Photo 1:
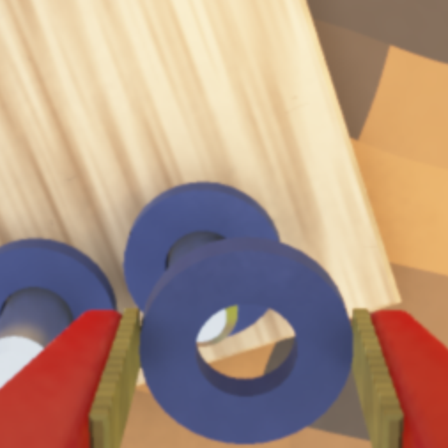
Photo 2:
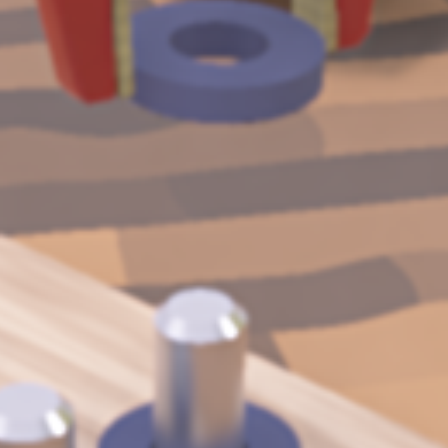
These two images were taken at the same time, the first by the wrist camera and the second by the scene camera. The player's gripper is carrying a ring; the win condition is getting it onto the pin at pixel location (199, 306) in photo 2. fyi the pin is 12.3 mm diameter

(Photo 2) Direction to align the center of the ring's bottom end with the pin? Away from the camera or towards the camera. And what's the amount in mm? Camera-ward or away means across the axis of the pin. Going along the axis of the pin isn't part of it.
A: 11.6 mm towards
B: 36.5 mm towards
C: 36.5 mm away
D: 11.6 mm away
A

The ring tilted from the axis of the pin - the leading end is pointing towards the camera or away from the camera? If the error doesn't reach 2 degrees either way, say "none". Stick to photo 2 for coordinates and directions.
none

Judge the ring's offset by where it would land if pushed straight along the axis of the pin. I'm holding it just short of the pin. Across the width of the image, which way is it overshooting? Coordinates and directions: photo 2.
To the right.

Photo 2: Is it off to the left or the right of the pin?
right

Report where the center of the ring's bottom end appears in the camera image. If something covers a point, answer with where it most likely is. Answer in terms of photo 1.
(245, 334)

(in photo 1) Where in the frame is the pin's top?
(198, 316)

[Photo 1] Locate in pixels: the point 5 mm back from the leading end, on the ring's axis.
(246, 350)

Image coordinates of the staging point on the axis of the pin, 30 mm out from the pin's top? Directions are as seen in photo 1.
(191, 402)

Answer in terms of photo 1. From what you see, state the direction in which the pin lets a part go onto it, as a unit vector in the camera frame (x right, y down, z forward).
[0.00, -0.41, 0.91]

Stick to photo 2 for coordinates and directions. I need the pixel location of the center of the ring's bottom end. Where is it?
(217, 79)

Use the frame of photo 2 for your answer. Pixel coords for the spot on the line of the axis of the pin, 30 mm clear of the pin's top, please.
(200, 101)

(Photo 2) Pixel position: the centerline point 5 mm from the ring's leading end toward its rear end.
(219, 44)

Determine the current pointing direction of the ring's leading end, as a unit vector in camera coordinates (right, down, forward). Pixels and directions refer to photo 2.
[-0.05, 0.91, 0.40]

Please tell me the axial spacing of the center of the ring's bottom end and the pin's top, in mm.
27.8

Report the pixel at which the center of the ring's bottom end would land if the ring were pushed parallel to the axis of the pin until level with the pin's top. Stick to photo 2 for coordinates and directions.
(216, 263)

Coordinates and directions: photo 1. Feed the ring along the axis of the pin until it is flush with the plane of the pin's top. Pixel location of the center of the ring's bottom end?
(245, 262)

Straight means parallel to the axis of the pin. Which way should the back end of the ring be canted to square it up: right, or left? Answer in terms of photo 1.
It should be canted left.

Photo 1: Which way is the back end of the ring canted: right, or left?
It's canted right.
